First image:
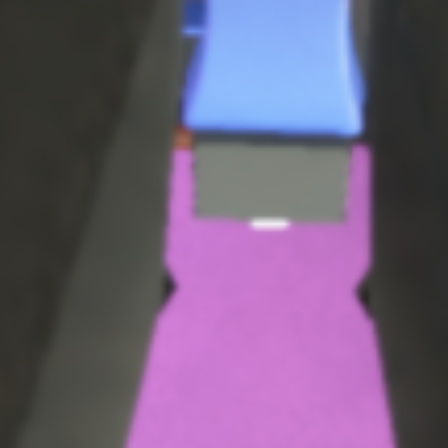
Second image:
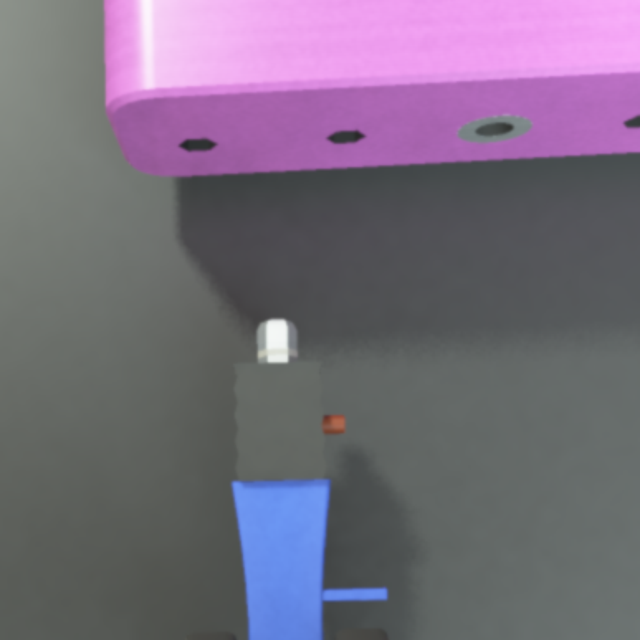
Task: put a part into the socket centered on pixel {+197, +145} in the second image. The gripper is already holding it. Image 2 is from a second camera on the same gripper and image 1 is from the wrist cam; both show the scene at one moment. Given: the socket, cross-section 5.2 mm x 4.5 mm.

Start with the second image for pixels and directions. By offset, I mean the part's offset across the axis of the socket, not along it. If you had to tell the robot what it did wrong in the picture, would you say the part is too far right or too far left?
I'd say it's too far right.

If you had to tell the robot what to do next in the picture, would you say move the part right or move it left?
I'd say move it left.

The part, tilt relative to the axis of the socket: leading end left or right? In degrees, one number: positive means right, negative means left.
+1

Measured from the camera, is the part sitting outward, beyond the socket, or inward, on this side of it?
Inward

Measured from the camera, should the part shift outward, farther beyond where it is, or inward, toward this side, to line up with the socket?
Outward
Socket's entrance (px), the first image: (386, 292)
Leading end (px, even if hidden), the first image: (270, 202)
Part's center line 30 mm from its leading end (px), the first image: (276, 26)
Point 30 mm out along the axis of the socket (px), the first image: (398, 146)
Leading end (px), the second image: (276, 322)
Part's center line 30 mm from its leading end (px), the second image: (284, 589)
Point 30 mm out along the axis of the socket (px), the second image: (206, 385)
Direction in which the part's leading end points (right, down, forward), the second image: [-0.03, -0.97, 0.25]
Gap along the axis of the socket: 23 mm
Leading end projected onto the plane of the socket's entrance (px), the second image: (266, 136)
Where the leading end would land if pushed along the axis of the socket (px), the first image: (273, 310)

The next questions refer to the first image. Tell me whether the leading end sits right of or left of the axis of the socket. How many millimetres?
Left, 9 mm

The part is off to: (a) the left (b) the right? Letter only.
a
